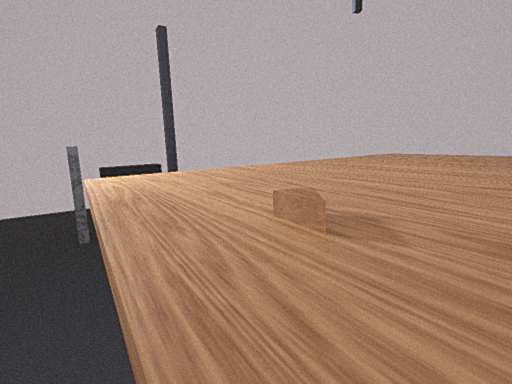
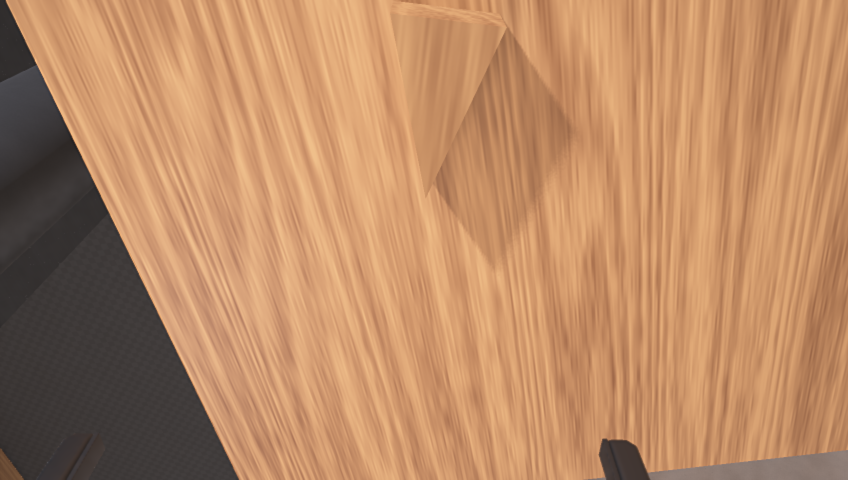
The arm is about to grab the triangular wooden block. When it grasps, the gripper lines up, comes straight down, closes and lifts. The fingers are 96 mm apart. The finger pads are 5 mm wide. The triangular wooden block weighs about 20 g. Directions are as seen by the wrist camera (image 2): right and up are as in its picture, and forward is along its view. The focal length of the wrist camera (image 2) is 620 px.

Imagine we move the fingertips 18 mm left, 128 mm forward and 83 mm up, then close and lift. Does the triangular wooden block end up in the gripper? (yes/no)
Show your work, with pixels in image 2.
Open fingertips: (222, 129) and (463, 133)
Their height above the table: 10 mm
Way in: clear.
The fingers overlap it by 15 mm from their tips.
Width at the pads: 11 mm
Once gripped, the pads press on it about 15° from head-on.
Weight: about 20 g
Center of mass: (439, 76), 23 mm horizontally from the middle of where it's gripped
The pads can hold that.
Answer: yes

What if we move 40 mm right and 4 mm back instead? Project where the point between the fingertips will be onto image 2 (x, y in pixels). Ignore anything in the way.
(562, 450)
